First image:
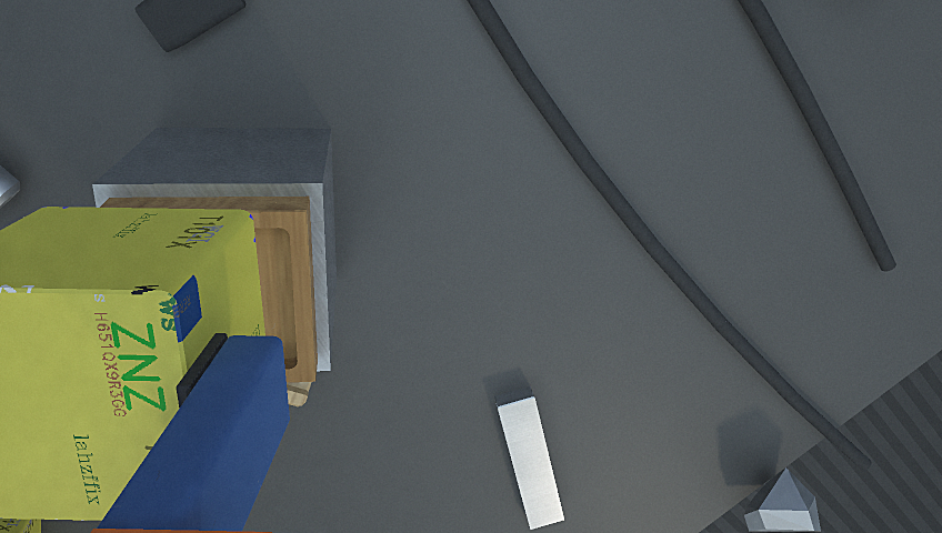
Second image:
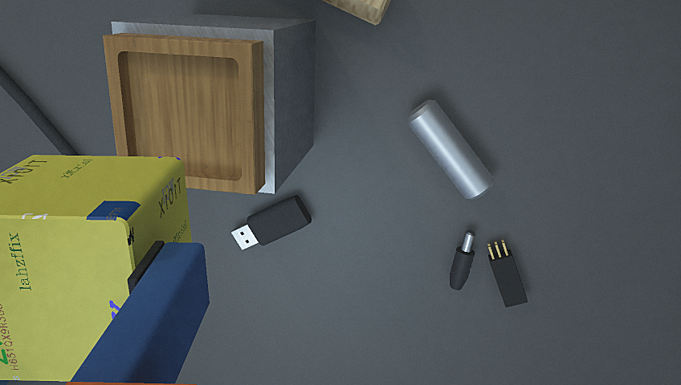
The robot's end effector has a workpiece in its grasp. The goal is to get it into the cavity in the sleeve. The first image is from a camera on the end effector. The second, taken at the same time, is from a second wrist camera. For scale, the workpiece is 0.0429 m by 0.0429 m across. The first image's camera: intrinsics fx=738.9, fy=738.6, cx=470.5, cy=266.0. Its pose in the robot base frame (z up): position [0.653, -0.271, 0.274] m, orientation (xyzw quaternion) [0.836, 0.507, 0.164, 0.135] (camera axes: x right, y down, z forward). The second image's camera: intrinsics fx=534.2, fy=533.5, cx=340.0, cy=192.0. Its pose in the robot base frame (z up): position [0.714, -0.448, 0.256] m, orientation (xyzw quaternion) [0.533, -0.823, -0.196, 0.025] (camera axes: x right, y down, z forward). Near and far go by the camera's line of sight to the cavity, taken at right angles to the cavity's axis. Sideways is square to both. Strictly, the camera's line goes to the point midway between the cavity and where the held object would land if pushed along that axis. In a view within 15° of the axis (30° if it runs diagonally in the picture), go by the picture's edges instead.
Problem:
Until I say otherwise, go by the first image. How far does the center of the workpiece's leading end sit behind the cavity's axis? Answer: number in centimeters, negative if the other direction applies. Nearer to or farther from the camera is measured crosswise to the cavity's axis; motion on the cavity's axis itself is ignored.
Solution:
-1.9
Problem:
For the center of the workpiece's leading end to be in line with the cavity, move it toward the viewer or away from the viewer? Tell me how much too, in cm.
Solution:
1.9 cm away
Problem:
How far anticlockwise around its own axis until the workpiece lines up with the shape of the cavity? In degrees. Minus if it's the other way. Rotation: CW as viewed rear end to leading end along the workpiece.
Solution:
-1
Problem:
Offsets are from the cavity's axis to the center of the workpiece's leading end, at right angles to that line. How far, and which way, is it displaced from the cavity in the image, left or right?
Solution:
10 mm left
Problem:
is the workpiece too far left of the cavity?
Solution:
yes
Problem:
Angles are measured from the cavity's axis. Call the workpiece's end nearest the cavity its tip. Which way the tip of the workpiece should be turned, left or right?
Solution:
It should be turned to the left.
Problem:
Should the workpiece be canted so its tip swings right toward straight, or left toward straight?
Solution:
Left
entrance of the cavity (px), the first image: [212, 303]
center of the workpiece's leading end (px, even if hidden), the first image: [160, 305]
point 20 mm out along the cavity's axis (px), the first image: [198, 337]
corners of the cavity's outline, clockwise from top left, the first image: [116, 229], [289, 227], [297, 368], [140, 374]
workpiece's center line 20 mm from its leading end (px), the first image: [116, 352]
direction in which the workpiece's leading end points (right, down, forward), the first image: [0.02, -0.37, 0.93]
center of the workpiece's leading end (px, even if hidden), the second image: [117, 225]
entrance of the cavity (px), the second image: [180, 117]
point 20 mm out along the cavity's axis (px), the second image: [153, 131]
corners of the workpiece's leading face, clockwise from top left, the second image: [30, 156], [181, 158], [195, 289], [58, 286]
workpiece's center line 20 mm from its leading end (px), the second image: [85, 259]
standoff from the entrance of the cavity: 4.6 cm
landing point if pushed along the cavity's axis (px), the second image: [185, 175]
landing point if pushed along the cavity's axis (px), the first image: [203, 229]
